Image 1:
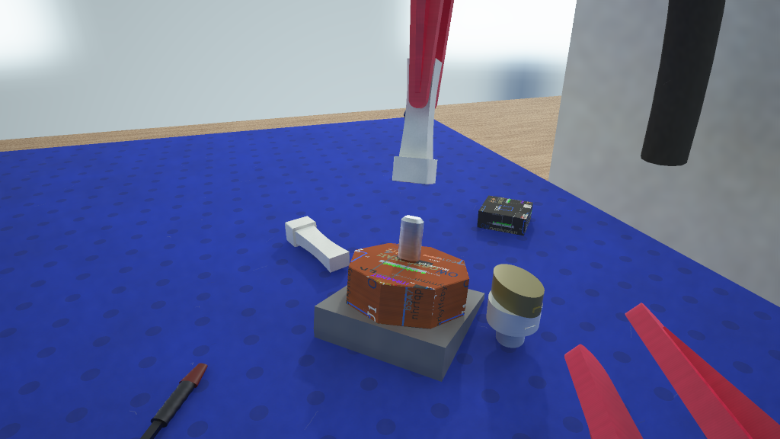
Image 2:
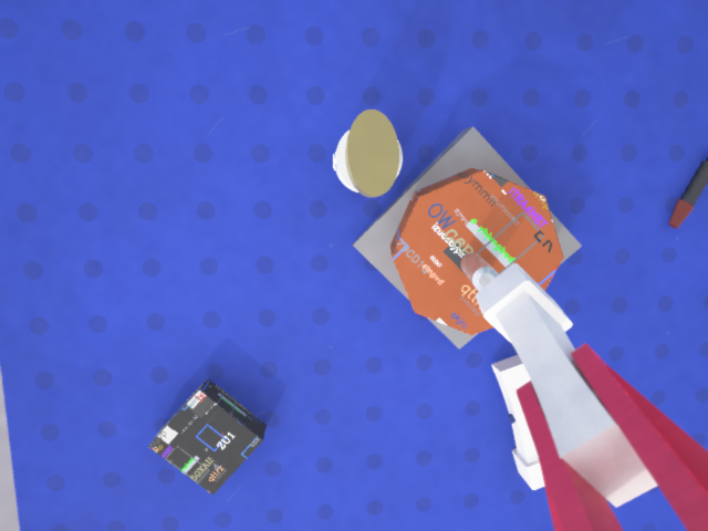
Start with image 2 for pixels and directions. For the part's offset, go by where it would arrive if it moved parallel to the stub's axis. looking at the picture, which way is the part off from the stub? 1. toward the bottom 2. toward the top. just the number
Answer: 2
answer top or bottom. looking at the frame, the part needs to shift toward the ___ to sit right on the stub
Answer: bottom
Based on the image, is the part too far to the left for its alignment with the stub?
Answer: No
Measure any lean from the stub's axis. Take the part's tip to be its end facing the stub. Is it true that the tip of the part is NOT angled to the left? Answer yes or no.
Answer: yes
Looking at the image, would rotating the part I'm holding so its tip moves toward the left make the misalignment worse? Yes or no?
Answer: No
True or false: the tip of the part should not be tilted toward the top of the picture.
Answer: True
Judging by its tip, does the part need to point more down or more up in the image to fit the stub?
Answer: down
